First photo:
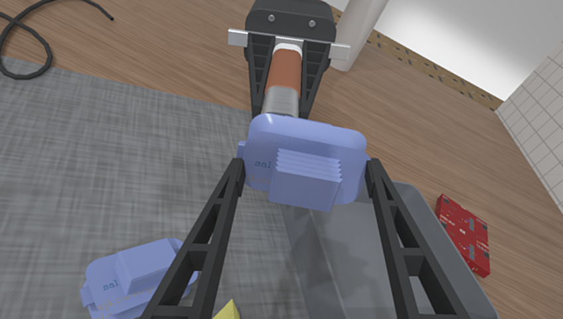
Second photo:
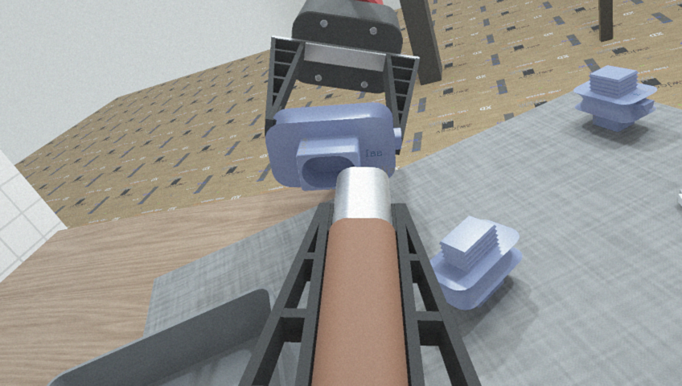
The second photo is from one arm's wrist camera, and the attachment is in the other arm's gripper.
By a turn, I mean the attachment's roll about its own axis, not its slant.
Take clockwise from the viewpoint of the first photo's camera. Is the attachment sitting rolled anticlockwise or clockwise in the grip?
clockwise
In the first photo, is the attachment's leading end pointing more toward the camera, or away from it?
away
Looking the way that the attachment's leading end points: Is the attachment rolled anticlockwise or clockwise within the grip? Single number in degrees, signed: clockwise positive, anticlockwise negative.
13
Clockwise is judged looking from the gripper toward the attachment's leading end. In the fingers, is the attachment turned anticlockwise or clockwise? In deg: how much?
clockwise, 13°
